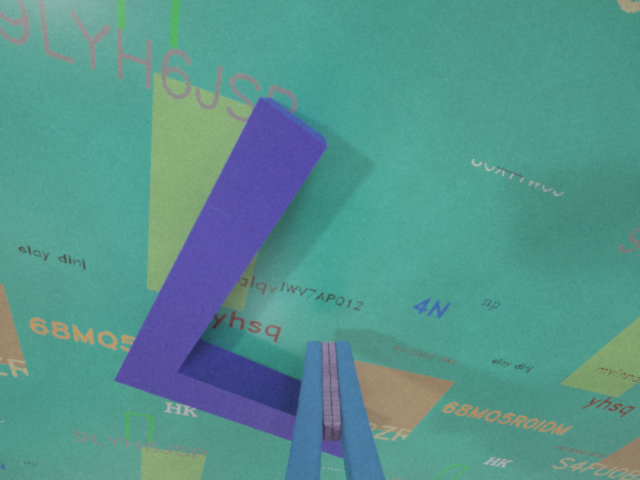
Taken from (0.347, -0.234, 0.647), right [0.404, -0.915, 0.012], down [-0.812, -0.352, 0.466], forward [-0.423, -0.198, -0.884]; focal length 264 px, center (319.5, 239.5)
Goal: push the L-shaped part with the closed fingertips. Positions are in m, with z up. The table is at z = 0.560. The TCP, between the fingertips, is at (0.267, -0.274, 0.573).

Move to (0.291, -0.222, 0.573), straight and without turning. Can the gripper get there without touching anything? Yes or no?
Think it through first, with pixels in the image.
Path of the gripper's tip: (328, 349) to (215, 261)
Height above the table: 0.013 m to 0.013 m
After 0.039 m, a finger hits the L-shaped part at (227, 292).
Answer: No
